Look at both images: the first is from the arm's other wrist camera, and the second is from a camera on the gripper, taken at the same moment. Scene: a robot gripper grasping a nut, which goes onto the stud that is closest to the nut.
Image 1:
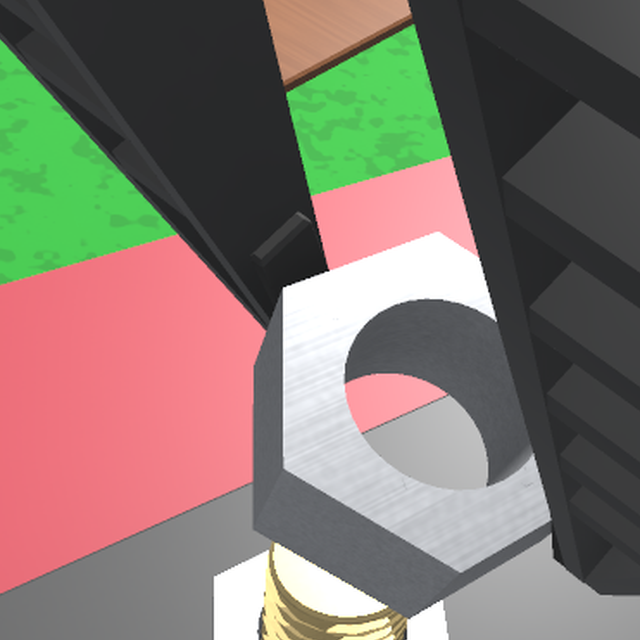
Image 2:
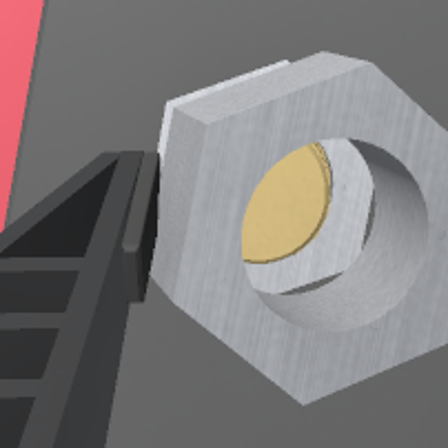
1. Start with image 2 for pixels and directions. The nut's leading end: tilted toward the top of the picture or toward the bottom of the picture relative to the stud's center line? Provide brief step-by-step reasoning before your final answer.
Leading end at (291,208)
10 mm back along its center line: (324,228)
If it were straight, that would be at (289,217)
The difference has a component of 11.0 px toward the bottom of the picture
At about 11.57 px/mm, that's 11.0 / 11.57 = 1.0 mm
Its tail end leans asin(1.0 / 10) = 6° that way, so its leading end points toward the top of the picture
Answer: Up
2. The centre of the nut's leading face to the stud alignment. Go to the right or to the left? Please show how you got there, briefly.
Leading end at (291,208), stud at (257,193)
Gap along the axis ≈ 19.6 mm
Pushed straight on, it lands at (294,192)
Its miss has a component of 37.1 px to the right
Scale that way ≈ 9.35 px/mm
Offset = 37.1 / 9.35 = 4.0 mm
Answer: Left
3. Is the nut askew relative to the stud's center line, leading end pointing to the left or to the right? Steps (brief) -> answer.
Leading end at (291,208)
10 mm back along its center line: (324,228)
If it were straight, that would be at (289,217)
The difference has a component of 34.5 px to the right
At about 11.62 px/mm, that's 34.5 / 11.62 = 3.0 mm
Its tail end leans asin(3.0 / 10) = 17° that way, so its leading end points to the left
Answer: Left
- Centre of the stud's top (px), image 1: (346,555)
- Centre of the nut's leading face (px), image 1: (400,457)
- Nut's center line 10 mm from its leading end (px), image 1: (434,410)
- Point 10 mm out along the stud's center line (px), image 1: (356,496)
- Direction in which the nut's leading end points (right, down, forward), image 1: [-0.41, 0.38, 0.83]
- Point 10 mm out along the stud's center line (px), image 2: (253,200)
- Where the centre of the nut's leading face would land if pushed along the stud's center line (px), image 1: (374,579)
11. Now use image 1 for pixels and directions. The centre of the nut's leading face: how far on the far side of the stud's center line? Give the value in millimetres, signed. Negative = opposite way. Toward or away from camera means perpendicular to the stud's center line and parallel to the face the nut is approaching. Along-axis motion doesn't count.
-2.3
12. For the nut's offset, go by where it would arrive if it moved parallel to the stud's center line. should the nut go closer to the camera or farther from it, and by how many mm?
farther from the camera, 2.3 mm
